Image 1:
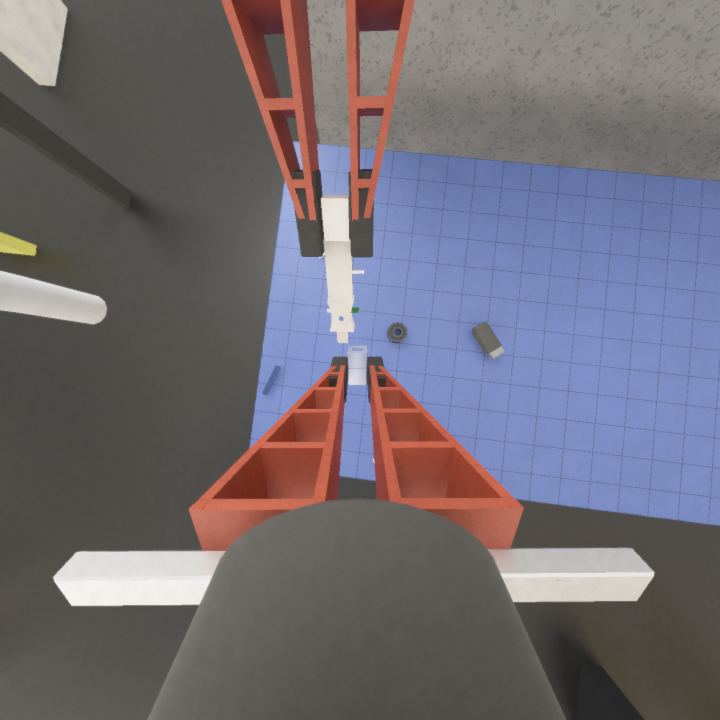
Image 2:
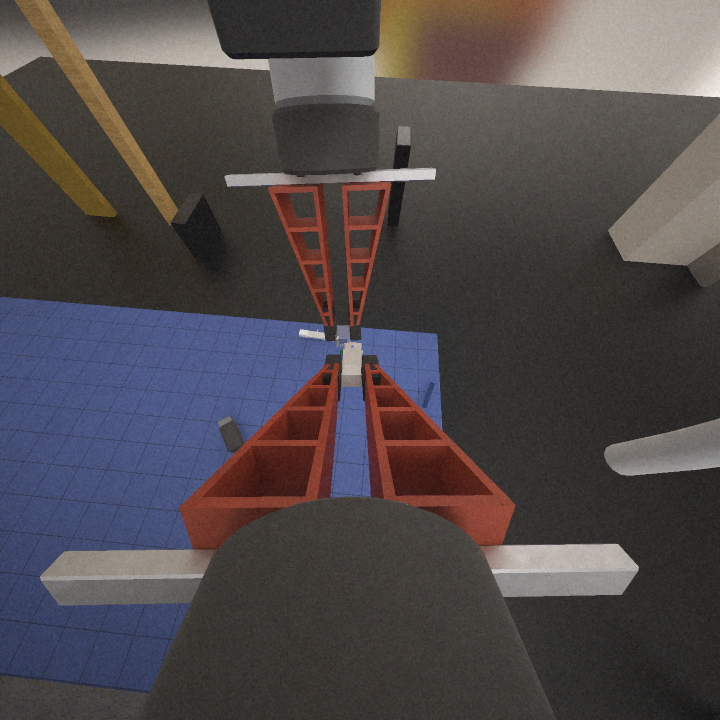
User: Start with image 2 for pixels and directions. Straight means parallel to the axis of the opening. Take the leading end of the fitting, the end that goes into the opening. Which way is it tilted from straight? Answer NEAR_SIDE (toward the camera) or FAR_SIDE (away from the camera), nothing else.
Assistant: FAR_SIDE
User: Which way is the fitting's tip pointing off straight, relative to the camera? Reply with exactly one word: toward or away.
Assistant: away
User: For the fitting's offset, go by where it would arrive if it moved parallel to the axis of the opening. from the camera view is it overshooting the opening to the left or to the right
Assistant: to the right
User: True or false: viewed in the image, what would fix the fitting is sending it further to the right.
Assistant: False
